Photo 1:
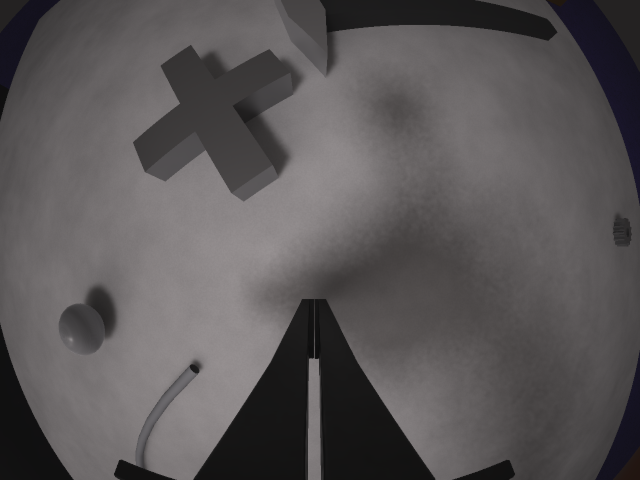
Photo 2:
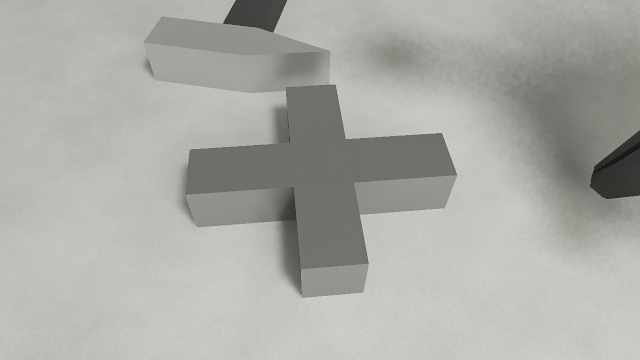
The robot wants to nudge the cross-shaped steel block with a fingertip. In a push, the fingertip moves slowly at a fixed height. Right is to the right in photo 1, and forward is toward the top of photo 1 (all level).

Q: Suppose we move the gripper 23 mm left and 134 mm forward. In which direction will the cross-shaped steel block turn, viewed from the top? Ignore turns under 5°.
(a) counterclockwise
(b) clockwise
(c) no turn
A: a
